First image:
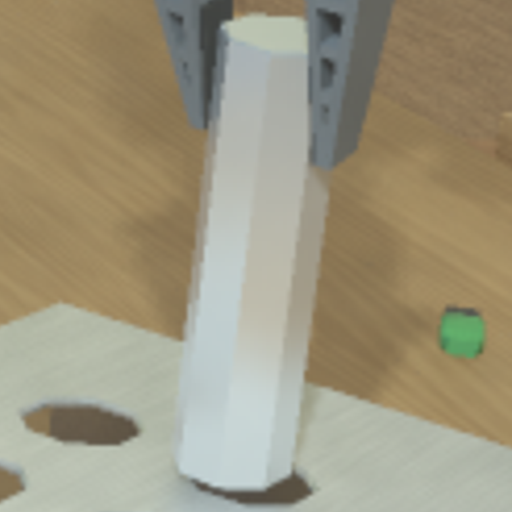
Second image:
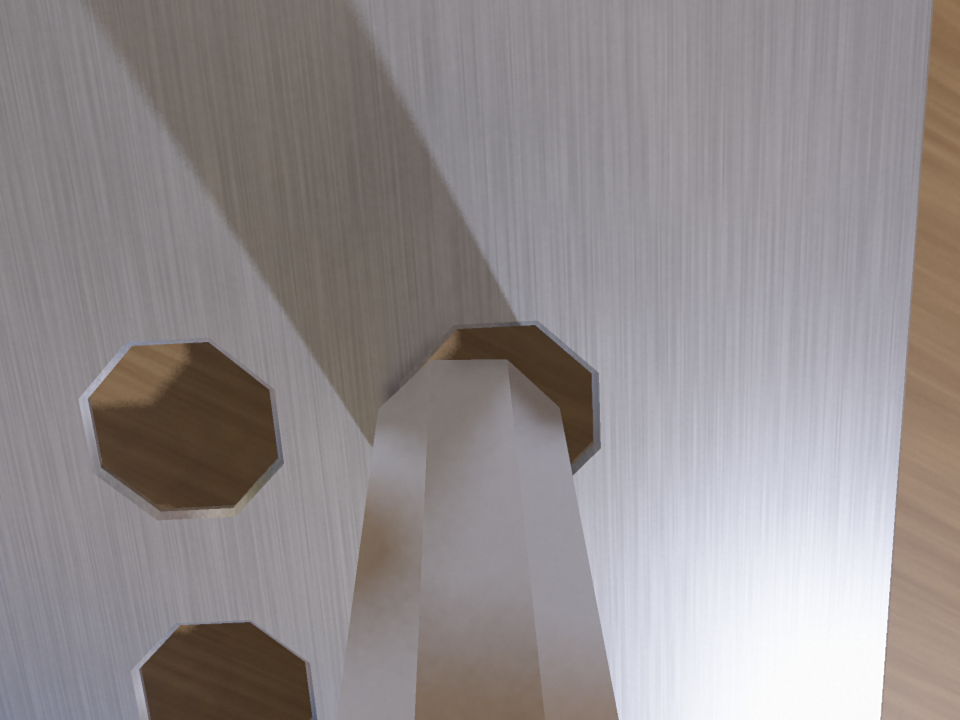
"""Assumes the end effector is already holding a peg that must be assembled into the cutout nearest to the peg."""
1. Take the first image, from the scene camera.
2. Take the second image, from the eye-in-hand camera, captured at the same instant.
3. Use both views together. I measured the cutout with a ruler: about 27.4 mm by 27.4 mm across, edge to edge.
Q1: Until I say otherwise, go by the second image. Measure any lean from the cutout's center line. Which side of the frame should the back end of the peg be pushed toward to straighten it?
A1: Left
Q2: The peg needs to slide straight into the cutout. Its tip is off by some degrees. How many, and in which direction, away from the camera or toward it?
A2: 2.9 degrees, toward the camera.
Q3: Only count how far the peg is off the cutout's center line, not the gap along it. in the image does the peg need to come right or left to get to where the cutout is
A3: right
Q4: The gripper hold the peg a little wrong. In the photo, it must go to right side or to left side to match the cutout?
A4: Right side
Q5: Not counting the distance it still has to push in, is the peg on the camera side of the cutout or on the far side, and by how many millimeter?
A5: On the far side, 3 mm.
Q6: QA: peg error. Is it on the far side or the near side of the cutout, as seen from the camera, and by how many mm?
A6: Far side, 3 mm
